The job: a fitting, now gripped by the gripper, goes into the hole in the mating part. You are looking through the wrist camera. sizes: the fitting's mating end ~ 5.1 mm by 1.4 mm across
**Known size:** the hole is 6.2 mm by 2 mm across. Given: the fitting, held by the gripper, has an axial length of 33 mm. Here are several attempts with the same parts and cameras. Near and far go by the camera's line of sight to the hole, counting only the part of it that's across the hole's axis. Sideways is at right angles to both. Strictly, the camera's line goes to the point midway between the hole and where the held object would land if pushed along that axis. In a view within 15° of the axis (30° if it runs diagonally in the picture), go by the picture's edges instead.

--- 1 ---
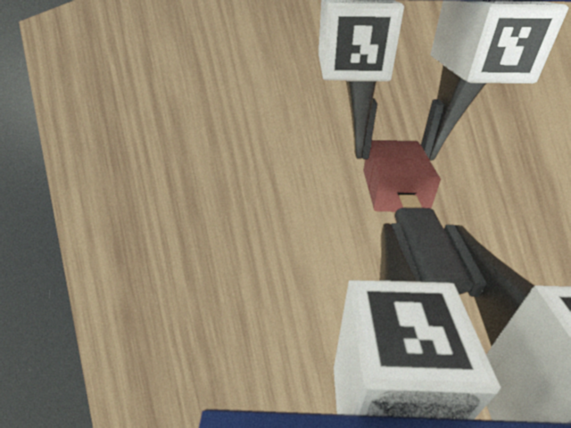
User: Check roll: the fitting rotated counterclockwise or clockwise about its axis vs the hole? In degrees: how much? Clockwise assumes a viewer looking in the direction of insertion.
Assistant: 0.0°
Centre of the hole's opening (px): (406, 195)
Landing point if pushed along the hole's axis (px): (406, 195)
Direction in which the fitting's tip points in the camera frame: [0.03, -0.60, 0.80]

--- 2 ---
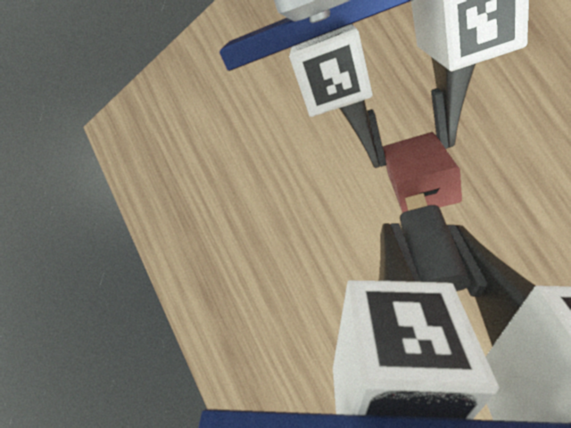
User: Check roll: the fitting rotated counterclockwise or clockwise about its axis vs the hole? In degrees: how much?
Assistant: Counterclockwise, 5.5°
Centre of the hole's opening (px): (429, 192)
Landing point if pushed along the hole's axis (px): (414, 196)
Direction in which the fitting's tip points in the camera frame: [0.13, -0.59, 0.79]

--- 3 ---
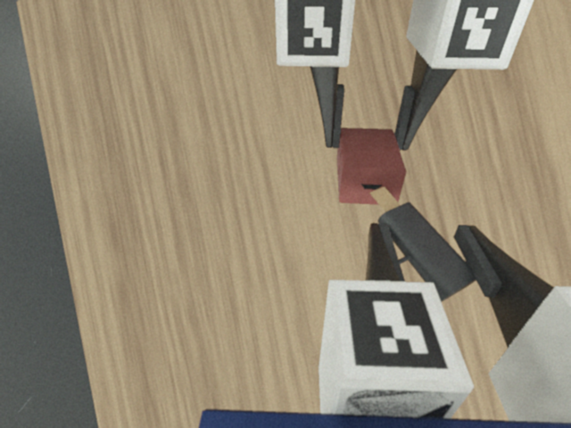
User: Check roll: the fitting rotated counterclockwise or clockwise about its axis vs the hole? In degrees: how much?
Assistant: Clockwise, 0.6°
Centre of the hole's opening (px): (371, 186)
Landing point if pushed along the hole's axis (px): (375, 188)
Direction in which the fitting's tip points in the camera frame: [-0.46, -0.72, 0.52]

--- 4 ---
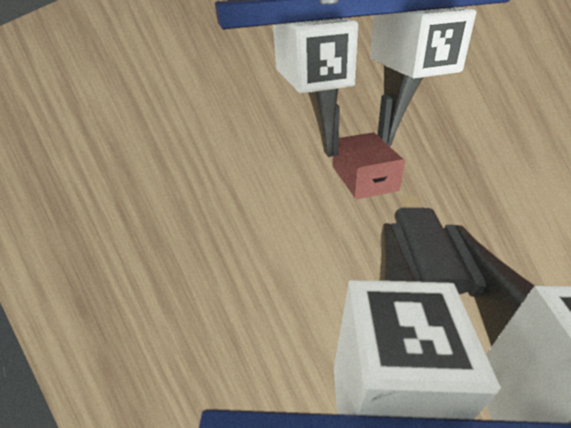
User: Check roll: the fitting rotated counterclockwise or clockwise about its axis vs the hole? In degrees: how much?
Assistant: Clockwise, 2.9°
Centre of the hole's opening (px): (379, 179)
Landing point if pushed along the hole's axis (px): (380, 168)
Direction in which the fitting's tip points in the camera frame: [0.03, -0.60, 0.80]

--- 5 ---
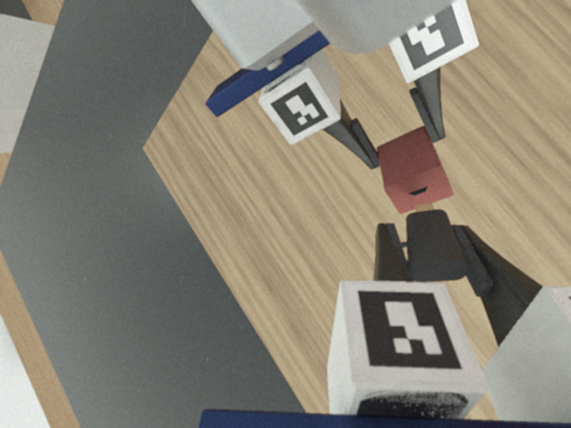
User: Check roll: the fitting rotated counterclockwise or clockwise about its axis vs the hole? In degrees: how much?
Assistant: Clockwise, 14.0°
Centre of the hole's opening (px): (418, 191)
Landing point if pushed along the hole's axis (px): (420, 195)
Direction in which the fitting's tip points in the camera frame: [0.27, -0.40, 0.87]

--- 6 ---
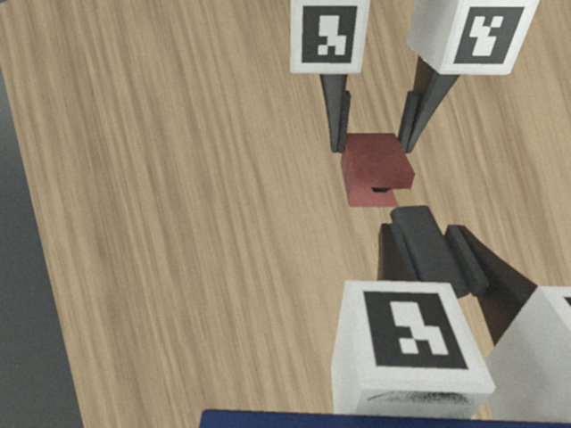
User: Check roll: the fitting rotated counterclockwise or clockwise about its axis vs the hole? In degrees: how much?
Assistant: 0.0°
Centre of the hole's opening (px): (380, 190)
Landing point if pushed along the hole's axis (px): (399, 189)
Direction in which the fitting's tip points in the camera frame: [-0.08, -0.73, 0.68]

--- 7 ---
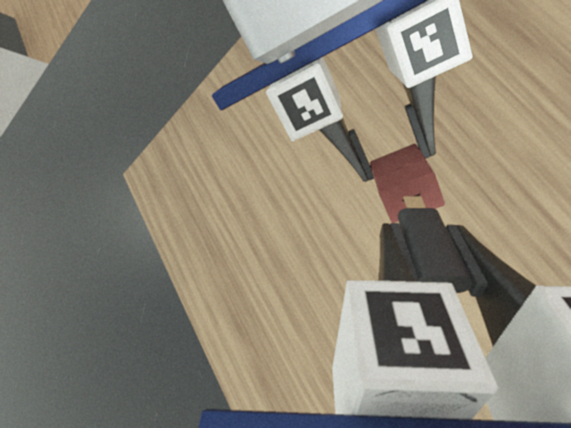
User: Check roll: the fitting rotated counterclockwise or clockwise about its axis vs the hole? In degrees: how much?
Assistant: Clockwise, 24.1°
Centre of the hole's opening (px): (411, 199)
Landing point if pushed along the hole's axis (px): (407, 189)
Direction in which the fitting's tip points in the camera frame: [0.09, -0.57, 0.81]

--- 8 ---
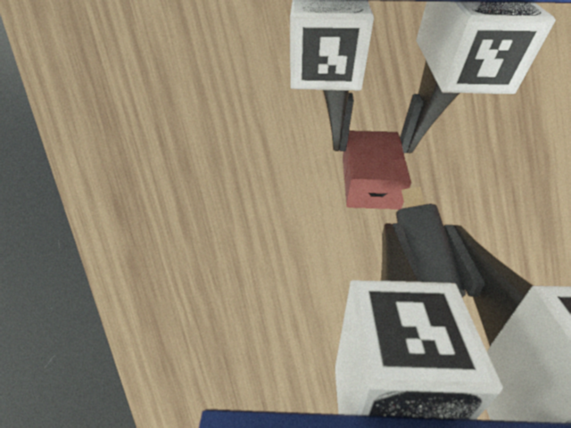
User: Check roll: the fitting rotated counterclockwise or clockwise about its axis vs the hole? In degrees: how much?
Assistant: Counterclockwise, 20.0°
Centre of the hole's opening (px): (377, 195)
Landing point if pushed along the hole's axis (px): (409, 185)
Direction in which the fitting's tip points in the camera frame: [0.06, -0.76, 0.65]
